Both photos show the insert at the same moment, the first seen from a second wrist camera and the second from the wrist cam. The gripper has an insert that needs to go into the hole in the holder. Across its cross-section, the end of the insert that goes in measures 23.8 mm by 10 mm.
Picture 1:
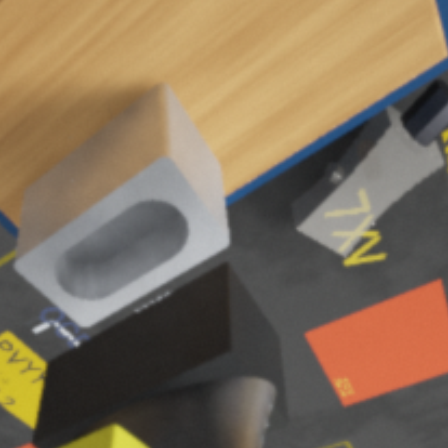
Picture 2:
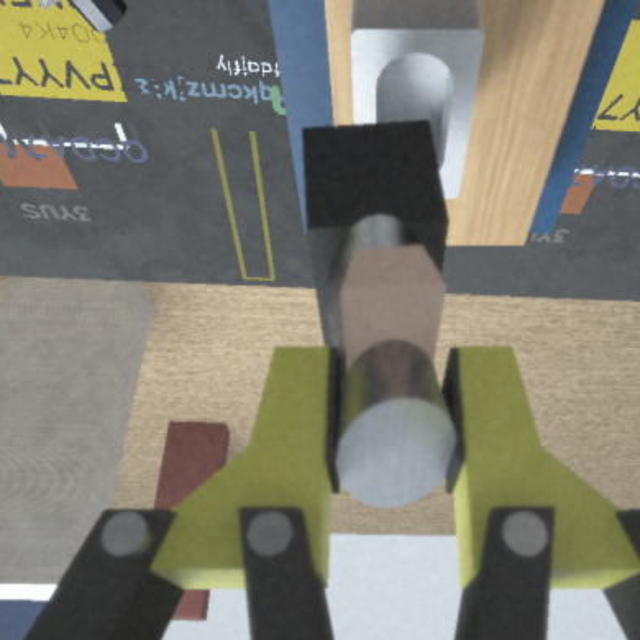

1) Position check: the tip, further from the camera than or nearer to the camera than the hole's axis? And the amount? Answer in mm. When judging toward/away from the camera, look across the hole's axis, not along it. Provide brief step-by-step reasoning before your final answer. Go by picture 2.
Picture 2: tip at (362, 173), hole at (412, 126)
Picture 1: tip at (160, 311), hole at (119, 254)
Let g be the gap along the axis, d the offset away from picture 2's camera, and s the offset to the right in picture 2
s ≈ -8.4 mm
In picture 2 it looks 6.6 mm out along the axis: 0.63 g + 0.77 d + 0.05 s = 6.6
In picture 1 it looks 8.9 mm out along the axis: 0.64 g - 0.5 d - 0.59 s = 8.9
Solving: g = 8.1 mm, d = 2.5 mm
Answer: further, 2.5 mm

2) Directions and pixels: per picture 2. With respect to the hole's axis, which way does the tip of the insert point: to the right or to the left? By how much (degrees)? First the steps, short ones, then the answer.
Tip at (362, 173)
50 mm back along its center line: (394, 453)
If it were straight, that would be at (358, 455)
The difference has a component of 36.0 px to the right
At about 7.82 px/mm, that's 36.0 / 7.82 = 4.6 mm
Its back end leans asin(4.6 / 50) = 5° that way, so its tip points to the left
Answer: left, 5°
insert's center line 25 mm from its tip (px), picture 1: (155, 422)
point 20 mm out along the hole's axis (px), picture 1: (118, 342)
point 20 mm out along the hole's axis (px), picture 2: (415, 215)
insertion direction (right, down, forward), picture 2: [0.00, -0.88, 0.47]
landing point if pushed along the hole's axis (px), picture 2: (363, 139)
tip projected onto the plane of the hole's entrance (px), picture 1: (159, 278)
